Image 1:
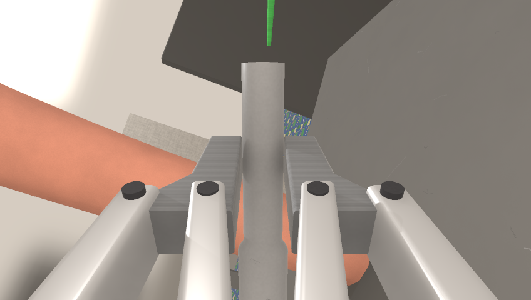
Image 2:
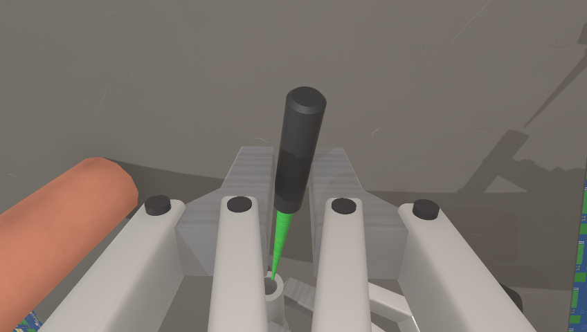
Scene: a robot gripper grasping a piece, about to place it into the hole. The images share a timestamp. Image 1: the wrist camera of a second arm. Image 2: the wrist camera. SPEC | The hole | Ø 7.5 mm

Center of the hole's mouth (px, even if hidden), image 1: (262, 63)
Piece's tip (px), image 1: (269, 46)
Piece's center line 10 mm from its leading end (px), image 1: (270, 7)
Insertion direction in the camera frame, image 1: [0.00, 0.98, 0.20]
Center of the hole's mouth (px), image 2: (268, 285)
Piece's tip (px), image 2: (272, 278)
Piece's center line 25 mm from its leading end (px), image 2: (278, 249)
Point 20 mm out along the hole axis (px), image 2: (265, 263)
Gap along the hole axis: 4.5 mm
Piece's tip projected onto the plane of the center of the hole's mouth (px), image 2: (273, 283)
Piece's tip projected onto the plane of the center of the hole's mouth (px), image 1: (268, 63)
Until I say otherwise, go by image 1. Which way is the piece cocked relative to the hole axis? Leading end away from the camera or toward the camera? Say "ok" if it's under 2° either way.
Away
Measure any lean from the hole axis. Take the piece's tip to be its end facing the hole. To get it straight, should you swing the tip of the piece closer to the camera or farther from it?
closer
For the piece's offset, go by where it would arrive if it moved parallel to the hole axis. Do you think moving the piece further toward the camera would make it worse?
Yes
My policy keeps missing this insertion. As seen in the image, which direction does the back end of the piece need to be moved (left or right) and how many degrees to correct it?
Left, 2.6 degrees
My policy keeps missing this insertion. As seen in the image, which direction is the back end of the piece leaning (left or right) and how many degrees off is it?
Right, 2.6 degrees
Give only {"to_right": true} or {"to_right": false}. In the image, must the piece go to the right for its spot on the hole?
{"to_right": false}
